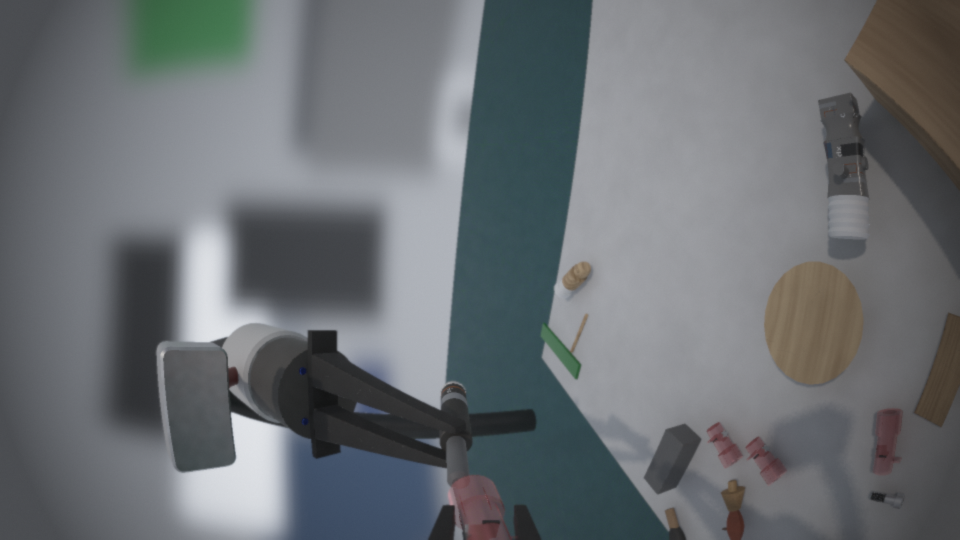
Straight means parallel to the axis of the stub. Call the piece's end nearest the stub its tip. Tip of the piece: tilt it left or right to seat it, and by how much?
Right by 7°
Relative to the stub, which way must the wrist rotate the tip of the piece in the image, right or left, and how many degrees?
Right, 7 degrees
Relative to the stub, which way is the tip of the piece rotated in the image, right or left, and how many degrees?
Left, 7 degrees
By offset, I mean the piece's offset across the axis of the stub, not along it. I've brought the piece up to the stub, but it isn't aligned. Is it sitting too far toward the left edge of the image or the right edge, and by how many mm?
The right edge, 5 mm
